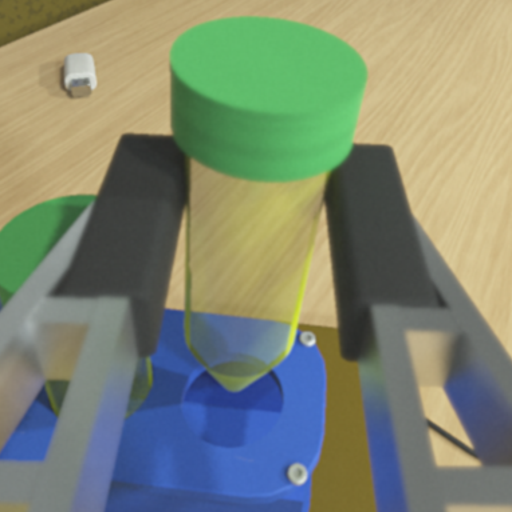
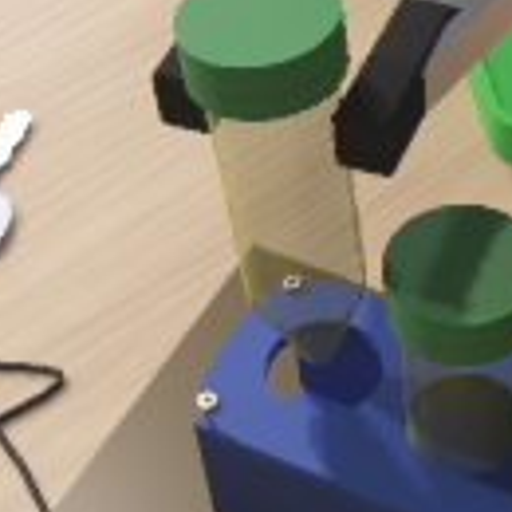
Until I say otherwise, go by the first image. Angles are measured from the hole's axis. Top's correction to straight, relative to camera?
2° away from the camera.

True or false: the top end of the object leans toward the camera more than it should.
True

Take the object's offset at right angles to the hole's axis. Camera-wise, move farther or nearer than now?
Nearer

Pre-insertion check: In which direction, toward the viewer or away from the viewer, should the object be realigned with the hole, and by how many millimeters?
Toward the viewer, 1.1 mm

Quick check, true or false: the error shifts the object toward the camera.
False

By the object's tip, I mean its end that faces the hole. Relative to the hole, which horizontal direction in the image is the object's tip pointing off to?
Left

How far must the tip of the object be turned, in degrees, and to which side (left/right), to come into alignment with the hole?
3 degrees, right

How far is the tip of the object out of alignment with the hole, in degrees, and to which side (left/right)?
3 degrees, left
